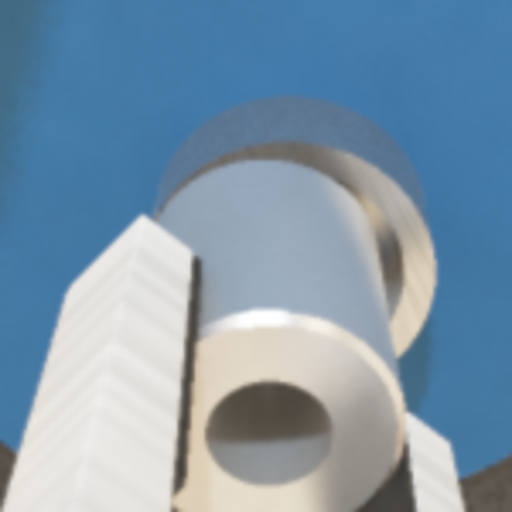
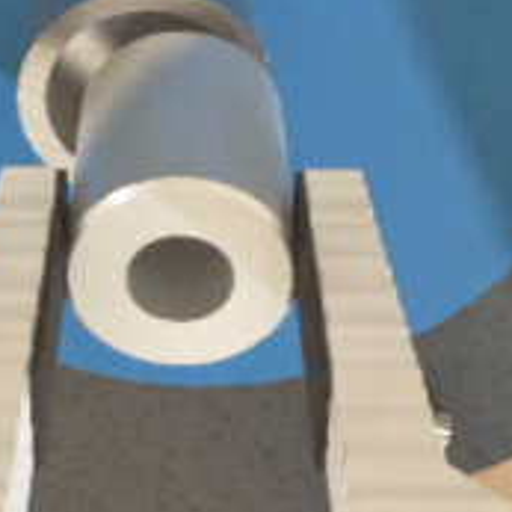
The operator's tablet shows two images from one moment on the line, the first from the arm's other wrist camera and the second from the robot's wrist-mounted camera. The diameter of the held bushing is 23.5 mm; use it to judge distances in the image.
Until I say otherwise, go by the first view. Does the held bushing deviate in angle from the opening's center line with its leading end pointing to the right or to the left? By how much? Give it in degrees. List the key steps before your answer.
Leading end at (263, 262)
20 mm back along its center line: (267, 380)
If it were straight, that would be at (256, 372)
The difference has a component of 10.6 px to the right
At about 11.16 px/mm, that's 10.6 / 11.16 = 0.9 mm
Its back end leans asin(0.9 / 20) = 3° that way, so its leading end points to the left
Answer: left, 3°
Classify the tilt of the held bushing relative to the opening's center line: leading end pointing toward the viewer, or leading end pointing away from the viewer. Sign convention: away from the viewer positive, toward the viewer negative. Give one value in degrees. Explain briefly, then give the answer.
If it were straight, the held bushing would be seen about 29° from end-on
It's seen about 31° from end-on
Its back end leans 31 - 29 = 2° away from the viewer, so its leading end points toward the viewer
Answer: -2
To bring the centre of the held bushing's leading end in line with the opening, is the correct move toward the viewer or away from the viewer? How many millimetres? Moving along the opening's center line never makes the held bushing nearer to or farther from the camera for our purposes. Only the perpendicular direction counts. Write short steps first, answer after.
The first view: leading end at (263, 262), opening at (288, 274)
The second view: leading end at (181, 117), opening at (145, 98)
Let g be the gap along the axis, d the offset away from the first view's camera, and s the offset to the right in the first view
s ≈ -2.7 mm
In the first view it looks -1.1 mm out along the axis: 0.49 g + 0.87 d + 0.01 s = -1.1
In the second view it looks 2.5 mm out along the axis: 0.55 g - 0.66 d + 0.5 s = 2.5
Solving: g = 3.3 mm, d = -3.1 mm
Answer: away, 3.1 mm
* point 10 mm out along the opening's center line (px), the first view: (287, 325)
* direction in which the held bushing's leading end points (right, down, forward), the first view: [0.00, -0.37, 0.93]
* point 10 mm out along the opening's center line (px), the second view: (148, 148)
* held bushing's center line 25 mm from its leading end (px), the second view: (180, 260)
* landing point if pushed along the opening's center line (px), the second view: (179, 102)
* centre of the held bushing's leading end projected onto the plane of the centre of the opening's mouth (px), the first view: (263, 247)
